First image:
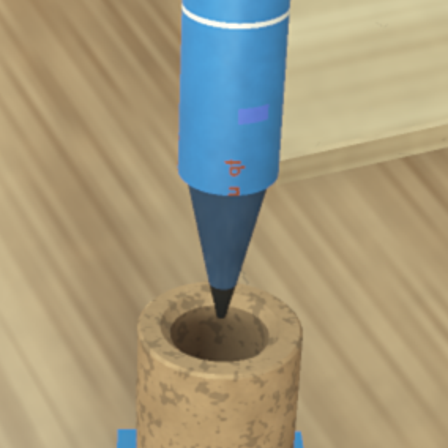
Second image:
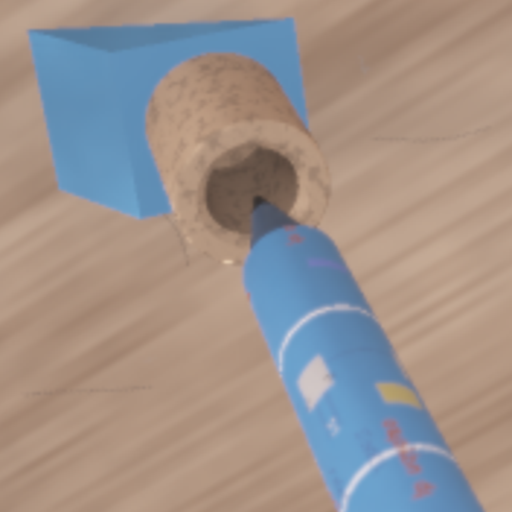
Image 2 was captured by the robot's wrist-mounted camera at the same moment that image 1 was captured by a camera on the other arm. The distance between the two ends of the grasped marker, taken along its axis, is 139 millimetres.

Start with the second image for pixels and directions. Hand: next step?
It's lined up and straight, so slide it straight in.
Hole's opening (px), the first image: (219, 325)
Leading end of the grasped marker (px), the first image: (221, 316)
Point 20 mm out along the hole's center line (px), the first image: (225, 187)
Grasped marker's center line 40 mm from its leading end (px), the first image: (235, 19)
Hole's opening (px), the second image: (254, 194)
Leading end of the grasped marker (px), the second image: (257, 199)
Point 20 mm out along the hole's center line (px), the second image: (286, 261)
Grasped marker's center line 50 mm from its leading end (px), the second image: (353, 396)
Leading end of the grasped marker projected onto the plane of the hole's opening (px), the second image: (255, 195)
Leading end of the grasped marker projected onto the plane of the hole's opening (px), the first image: (220, 324)
